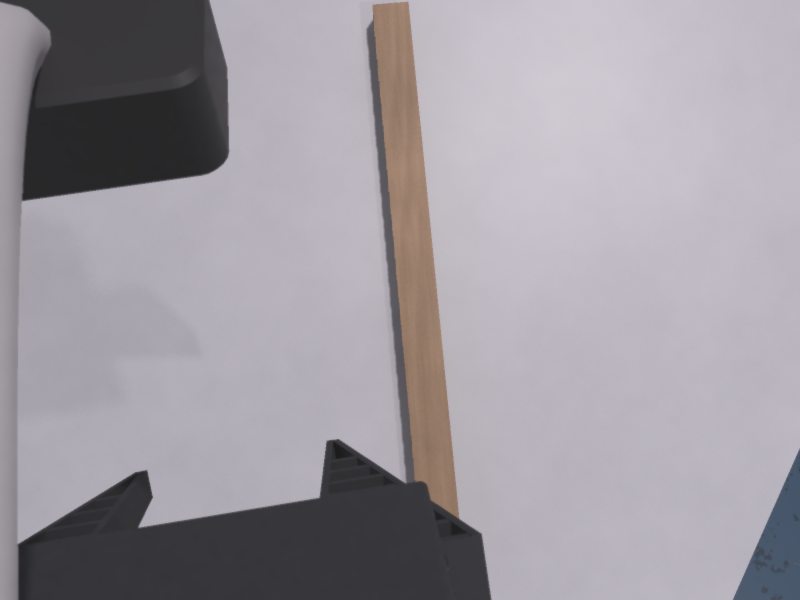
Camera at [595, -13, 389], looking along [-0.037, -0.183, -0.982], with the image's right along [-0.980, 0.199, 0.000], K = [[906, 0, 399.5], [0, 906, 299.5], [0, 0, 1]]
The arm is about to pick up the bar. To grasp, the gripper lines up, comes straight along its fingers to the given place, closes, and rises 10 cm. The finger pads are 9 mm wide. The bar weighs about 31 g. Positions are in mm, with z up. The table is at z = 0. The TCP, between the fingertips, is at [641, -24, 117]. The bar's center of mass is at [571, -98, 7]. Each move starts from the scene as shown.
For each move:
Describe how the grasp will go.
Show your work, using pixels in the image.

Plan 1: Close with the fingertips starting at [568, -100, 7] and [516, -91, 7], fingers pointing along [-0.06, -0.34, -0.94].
Open fingertips: [420, 259] and [543, 254]
Their height above the table: 7 mm
Way in: a finger hits the bar at [421, 271].
Answer: A finger hits the bar on the way in.

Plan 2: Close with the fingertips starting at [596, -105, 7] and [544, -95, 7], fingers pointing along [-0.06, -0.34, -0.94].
Open fingertips: [354, 261] and [476, 260]
Their height above the table: 7 mm
Way in: clear.
The fingers overlap it by 8 mm from their tips.
Width at the pads: 16 mm
Once gripped, the pads press on it head-on.
Weight: about 31 g
Center of mass: [414, 264]
The pads can hold that.
Answer: It's held firmly, and lifts cleanly.

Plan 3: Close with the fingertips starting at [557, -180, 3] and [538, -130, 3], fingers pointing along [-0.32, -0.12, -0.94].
Open fingertips: [409, 88] and [472, 184]
Their height above the table: 3 mm
Way in: a finger hits the bar at [394, 88].
Answer: A finger hits the bar on the way in.
